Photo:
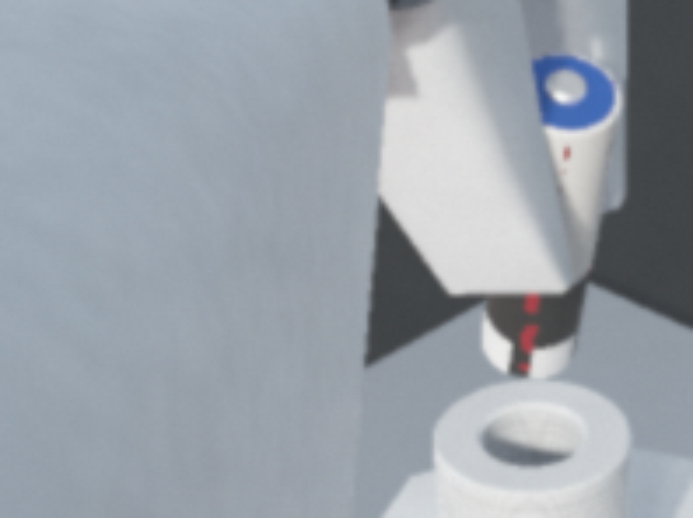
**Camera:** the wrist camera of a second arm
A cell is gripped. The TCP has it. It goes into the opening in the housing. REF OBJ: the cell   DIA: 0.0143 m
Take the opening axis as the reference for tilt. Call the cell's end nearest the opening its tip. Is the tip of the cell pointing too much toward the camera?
No

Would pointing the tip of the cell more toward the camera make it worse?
No

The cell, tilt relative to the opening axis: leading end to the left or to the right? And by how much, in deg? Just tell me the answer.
6.7° left

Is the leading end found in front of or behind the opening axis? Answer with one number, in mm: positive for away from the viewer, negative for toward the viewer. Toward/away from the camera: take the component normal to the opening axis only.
-1

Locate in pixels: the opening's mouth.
[532, 433]

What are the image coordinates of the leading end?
[529, 342]

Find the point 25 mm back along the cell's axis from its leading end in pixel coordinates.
[545, 228]

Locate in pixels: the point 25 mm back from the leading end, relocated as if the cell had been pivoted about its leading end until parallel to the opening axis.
[523, 189]

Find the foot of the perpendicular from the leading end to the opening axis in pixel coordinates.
[528, 339]

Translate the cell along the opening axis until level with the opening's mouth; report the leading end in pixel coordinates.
[532, 436]
